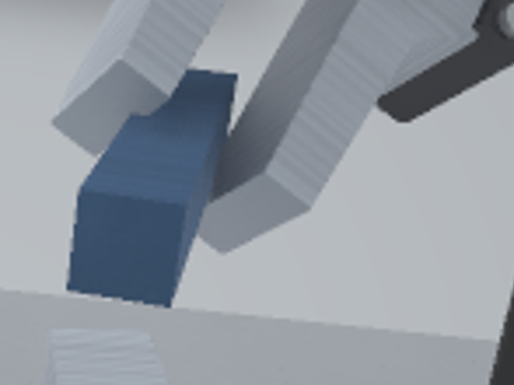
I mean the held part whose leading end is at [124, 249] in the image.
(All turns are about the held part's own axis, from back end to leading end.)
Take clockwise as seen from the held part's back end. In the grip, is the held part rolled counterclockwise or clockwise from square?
Clockwise
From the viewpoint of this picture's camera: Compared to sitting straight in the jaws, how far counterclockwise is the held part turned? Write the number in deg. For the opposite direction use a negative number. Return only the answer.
32
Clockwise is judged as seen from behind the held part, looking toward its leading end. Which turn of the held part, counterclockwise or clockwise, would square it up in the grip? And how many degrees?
Counterclockwise, 32°
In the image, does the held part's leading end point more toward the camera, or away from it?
Toward
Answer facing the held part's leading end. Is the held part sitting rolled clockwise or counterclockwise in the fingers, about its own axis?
Counterclockwise
